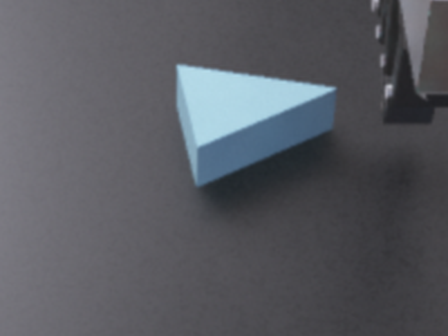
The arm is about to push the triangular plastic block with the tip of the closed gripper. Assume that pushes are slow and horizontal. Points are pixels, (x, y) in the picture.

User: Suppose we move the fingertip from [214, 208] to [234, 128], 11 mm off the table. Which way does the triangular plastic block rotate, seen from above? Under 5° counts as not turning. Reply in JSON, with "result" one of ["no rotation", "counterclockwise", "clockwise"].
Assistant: {"result": "clockwise"}
